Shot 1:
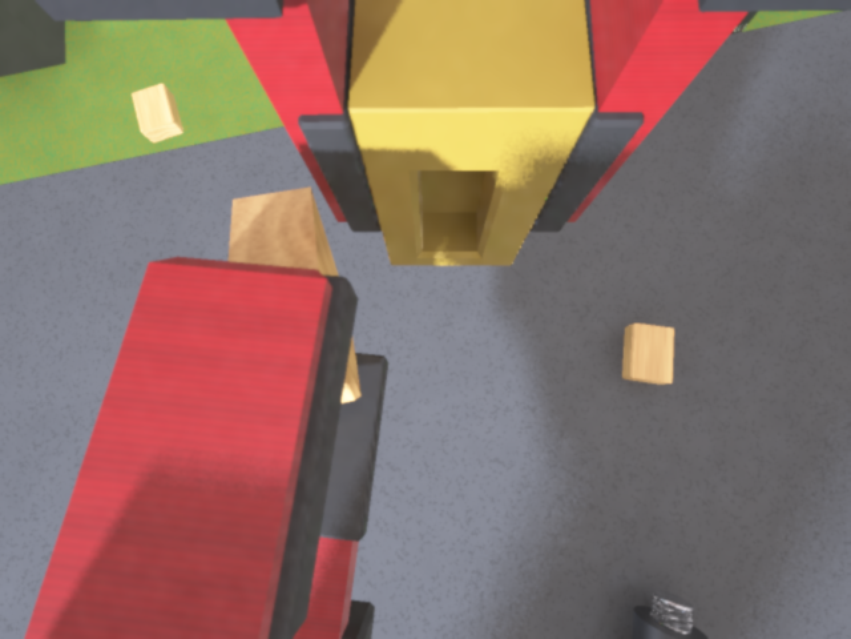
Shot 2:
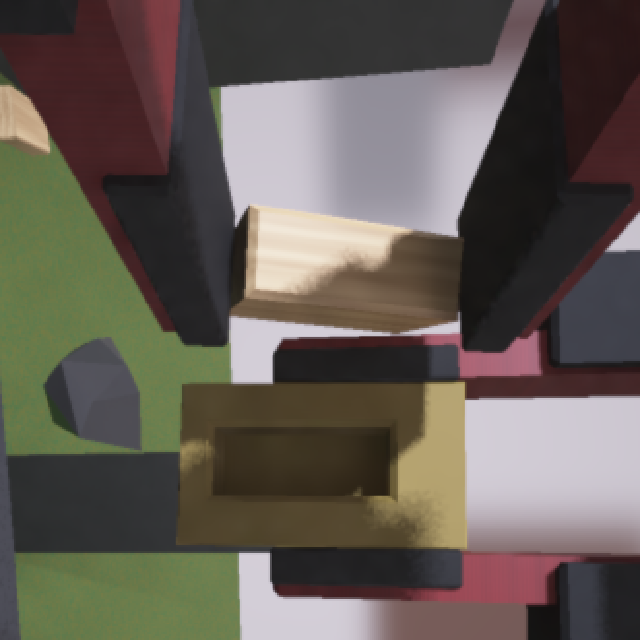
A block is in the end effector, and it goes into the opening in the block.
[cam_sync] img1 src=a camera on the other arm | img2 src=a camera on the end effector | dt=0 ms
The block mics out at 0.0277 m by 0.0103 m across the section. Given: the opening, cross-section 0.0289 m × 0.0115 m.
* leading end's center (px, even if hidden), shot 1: [301, 259]
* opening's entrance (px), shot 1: [453, 223]
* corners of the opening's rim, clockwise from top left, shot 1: [417, 174], [500, 174], [477, 256], [421, 256]
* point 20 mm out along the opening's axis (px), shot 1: [453, 337]
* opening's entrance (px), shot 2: [300, 460]
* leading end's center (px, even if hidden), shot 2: [313, 291]
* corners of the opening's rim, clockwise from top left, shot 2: [213, 425], [390, 425], [390, 496], [210, 494]
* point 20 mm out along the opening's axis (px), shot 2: [287, 441]
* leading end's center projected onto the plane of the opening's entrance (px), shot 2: [316, 309]
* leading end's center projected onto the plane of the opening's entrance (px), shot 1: [304, 217]
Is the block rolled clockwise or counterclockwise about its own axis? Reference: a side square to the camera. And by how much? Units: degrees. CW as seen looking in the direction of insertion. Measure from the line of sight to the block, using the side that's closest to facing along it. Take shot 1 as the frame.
counterclockwise, 13 degrees
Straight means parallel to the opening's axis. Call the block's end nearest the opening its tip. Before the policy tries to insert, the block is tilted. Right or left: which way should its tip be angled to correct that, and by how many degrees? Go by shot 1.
Right, 10 degrees
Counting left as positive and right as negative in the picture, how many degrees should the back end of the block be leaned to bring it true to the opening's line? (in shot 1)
10°
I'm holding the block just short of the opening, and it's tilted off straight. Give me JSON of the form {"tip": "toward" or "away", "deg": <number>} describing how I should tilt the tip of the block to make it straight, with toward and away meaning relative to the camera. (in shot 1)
{"tip": "toward", "deg": 23}
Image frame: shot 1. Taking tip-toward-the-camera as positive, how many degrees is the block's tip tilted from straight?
-23 degrees
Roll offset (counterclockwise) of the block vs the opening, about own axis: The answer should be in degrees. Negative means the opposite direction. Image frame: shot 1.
-1
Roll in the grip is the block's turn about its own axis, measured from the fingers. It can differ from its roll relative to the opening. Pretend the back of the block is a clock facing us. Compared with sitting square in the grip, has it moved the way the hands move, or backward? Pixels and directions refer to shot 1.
It has moved the way the hands move, 3°.
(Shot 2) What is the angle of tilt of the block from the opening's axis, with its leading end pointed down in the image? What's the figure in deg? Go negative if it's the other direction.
-14
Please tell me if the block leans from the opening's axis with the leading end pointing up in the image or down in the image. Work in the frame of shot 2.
up
